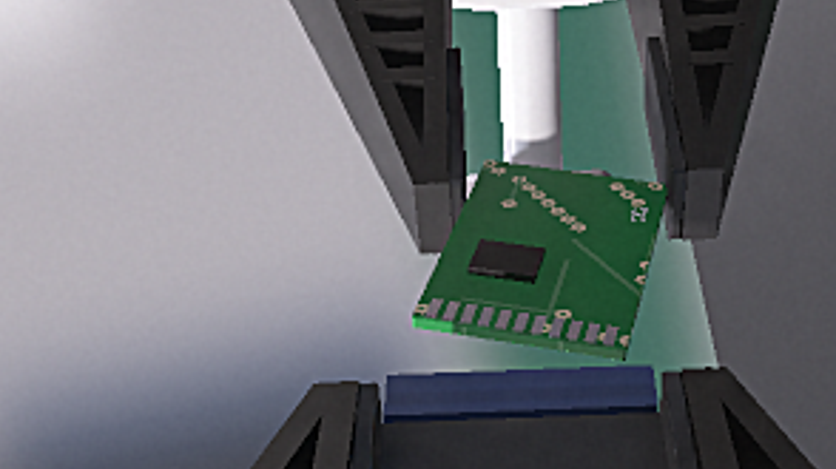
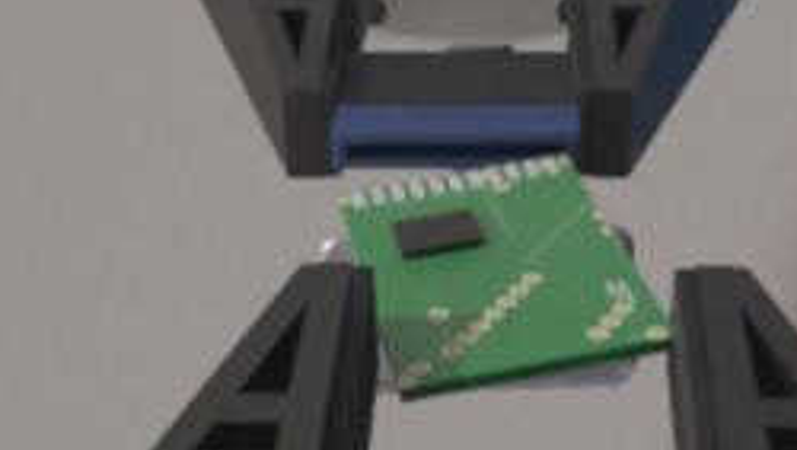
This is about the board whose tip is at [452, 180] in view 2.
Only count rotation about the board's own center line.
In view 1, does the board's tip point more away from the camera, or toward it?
toward
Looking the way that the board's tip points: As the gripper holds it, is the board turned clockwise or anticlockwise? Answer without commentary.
anticlockwise
